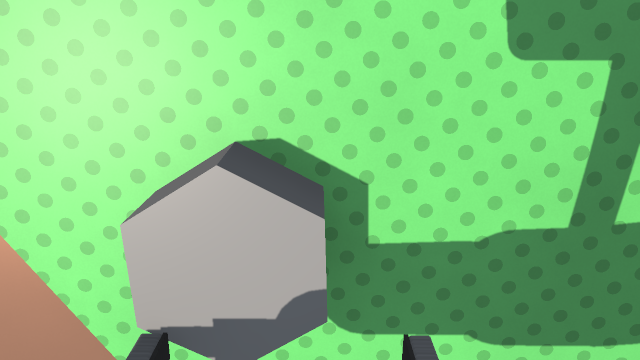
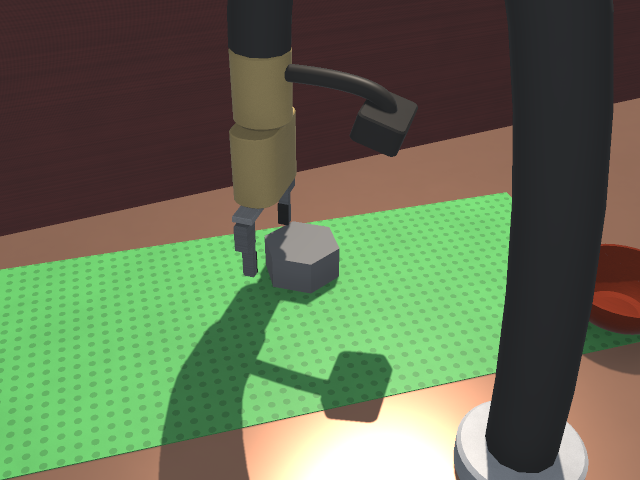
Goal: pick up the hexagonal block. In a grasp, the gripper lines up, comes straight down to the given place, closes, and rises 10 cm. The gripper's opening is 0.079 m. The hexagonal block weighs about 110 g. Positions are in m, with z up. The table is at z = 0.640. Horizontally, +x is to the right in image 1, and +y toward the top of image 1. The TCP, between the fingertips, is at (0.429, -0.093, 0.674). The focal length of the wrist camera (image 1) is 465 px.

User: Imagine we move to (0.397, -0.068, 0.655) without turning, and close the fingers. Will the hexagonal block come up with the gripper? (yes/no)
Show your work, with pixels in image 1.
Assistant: Open fingertips: (91, 253) and (309, 255)
Their height above the table: 0.015 m
Way in: a finger hits the hexagonal block at (309, 293).
Answer: no
